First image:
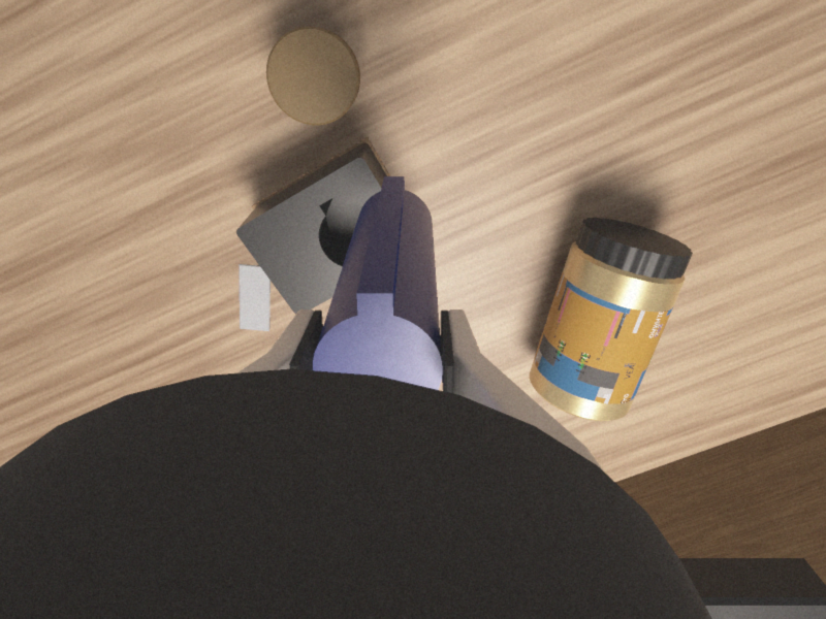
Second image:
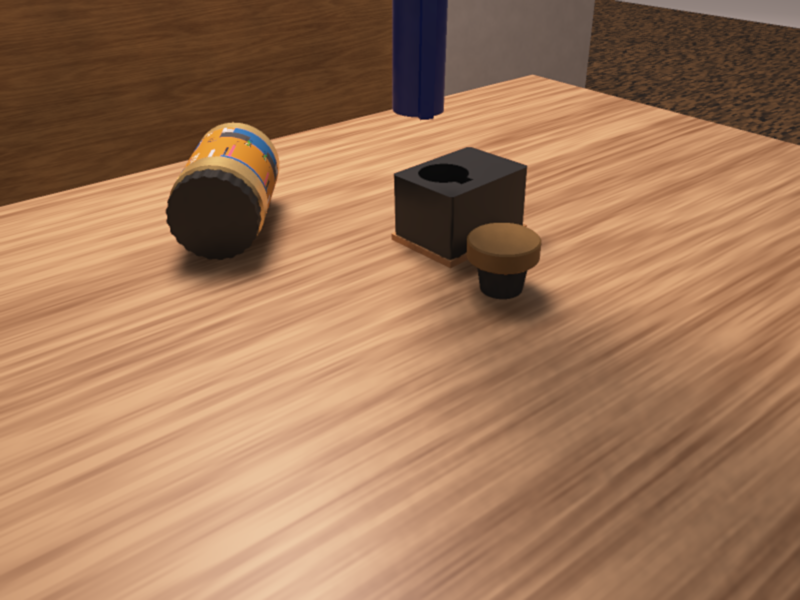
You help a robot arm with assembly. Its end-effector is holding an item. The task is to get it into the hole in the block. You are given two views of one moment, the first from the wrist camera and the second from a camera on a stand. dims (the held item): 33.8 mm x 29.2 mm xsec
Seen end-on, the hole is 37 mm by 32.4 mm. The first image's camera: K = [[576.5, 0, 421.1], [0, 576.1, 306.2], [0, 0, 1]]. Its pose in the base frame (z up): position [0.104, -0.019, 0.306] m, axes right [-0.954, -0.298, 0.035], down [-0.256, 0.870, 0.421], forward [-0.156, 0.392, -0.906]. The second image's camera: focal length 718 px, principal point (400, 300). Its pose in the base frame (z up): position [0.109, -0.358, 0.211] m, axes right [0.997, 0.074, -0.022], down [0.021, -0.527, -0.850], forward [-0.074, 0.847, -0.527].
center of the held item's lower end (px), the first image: (395, 225)
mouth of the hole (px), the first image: (352, 237)
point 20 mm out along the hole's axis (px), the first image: (349, 251)
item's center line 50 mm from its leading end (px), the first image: (389, 274)
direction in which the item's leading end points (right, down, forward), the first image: [0.00, -0.43, 0.90]
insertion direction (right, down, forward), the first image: [-0.04, -0.42, 0.91]
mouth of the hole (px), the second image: (443, 172)
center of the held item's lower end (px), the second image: (418, 110)
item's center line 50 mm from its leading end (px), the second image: (420, 16)
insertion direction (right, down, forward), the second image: [0.02, 0.85, 0.53]
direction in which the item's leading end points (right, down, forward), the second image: [-0.01, 0.86, 0.51]
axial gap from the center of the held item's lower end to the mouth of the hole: 47.9 mm
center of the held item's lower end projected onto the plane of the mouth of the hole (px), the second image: (418, 188)
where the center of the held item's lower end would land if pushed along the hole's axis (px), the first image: (395, 195)
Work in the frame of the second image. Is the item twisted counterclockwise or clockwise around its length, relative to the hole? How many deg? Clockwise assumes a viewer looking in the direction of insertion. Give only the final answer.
clockwise, 29°
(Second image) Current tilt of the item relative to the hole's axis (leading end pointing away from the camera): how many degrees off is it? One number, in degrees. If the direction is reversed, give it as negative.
-1
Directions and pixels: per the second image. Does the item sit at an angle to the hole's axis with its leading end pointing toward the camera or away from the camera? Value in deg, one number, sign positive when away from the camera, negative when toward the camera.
-1
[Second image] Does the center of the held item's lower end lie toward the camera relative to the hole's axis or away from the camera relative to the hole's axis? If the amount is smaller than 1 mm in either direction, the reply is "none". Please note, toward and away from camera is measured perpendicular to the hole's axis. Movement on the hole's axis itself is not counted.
toward
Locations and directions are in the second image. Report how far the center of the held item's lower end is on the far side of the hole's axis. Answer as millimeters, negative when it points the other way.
-25.1
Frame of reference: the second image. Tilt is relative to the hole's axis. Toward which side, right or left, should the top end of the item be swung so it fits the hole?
left
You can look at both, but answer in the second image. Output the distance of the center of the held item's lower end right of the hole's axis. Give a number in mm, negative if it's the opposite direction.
-15.2
